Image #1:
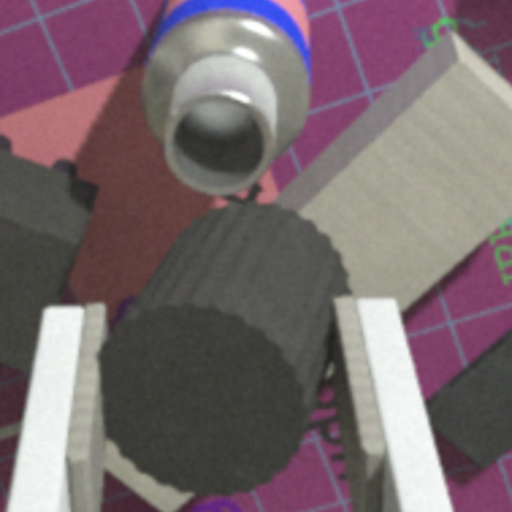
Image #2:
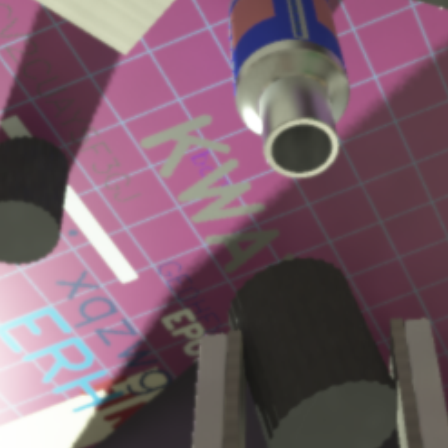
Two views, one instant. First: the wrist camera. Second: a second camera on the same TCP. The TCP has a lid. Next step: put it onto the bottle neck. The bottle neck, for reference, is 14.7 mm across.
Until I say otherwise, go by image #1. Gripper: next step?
Tilt the lid's back end 11.1° to the right, pivoting on its leading end. Move the lid 6.1 mm to the left. Then slide it straight on.
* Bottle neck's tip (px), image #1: (218, 145)
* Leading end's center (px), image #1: (257, 288)
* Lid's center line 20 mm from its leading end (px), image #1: (211, 377)
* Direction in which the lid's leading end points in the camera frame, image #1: [0.26, -0.42, 0.87]
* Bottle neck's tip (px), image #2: (301, 148)
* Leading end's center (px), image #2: (288, 303)
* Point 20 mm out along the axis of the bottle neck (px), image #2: (313, 216)
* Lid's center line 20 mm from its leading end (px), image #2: (326, 401)
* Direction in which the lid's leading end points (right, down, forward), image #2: [-0.35, -0.56, 0.75]
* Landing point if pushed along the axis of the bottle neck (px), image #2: (270, 151)
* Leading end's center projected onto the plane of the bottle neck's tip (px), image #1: (265, 146)
